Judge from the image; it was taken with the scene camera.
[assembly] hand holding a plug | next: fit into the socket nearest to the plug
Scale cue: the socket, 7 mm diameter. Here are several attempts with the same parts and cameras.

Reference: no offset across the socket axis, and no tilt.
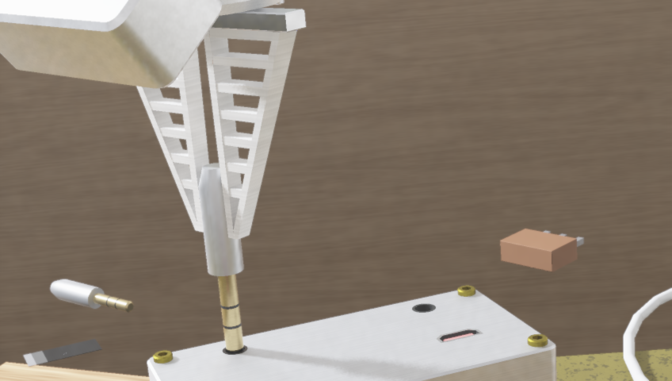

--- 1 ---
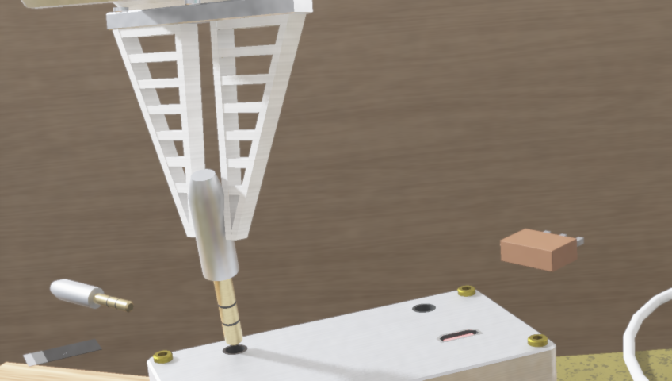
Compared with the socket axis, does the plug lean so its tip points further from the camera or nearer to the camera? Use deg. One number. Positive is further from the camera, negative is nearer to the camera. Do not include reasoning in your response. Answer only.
12
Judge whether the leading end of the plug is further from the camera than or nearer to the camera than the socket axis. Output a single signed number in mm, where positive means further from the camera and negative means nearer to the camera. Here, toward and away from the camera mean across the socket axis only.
0
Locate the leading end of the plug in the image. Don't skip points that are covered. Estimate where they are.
(234, 341)

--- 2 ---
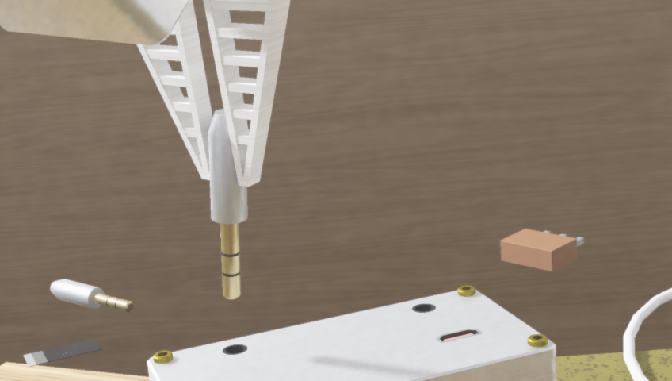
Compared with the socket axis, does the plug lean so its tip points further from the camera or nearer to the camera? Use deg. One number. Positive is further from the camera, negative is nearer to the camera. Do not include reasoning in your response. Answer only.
5
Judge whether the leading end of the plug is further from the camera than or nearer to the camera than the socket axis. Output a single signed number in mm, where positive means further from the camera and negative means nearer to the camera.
1
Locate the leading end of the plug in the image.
(231, 296)

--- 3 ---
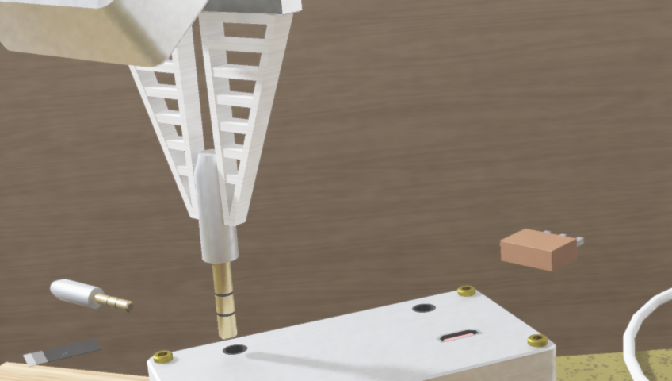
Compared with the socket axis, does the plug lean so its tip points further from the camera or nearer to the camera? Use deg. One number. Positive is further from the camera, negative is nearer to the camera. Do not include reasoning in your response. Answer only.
1
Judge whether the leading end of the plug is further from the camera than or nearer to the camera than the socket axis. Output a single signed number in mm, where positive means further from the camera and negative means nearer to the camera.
-1
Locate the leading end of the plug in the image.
(228, 336)
